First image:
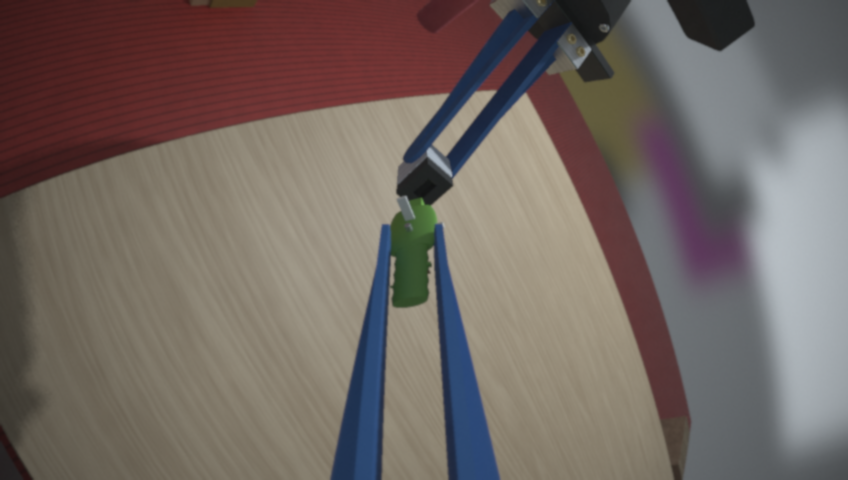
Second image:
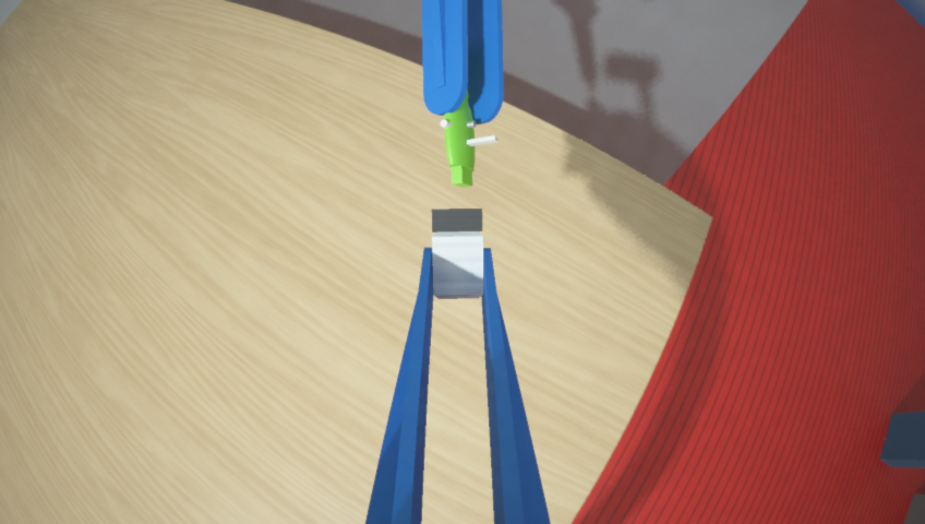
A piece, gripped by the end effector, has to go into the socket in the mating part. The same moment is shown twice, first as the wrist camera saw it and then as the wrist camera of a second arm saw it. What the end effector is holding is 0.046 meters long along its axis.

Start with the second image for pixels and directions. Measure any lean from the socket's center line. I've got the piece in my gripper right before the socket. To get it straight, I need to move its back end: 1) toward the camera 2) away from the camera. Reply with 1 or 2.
1
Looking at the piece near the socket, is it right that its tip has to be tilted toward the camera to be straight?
No
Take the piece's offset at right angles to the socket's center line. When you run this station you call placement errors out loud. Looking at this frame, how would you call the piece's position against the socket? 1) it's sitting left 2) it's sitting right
2
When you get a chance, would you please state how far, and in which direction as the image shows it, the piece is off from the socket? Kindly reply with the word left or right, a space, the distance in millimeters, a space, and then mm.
right 2.0 mm
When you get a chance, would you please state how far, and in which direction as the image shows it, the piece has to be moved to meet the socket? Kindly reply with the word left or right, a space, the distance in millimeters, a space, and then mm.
left 2.0 mm
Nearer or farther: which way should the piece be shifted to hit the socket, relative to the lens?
Nearer
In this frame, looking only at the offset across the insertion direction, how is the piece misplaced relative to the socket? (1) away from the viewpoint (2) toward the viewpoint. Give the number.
1
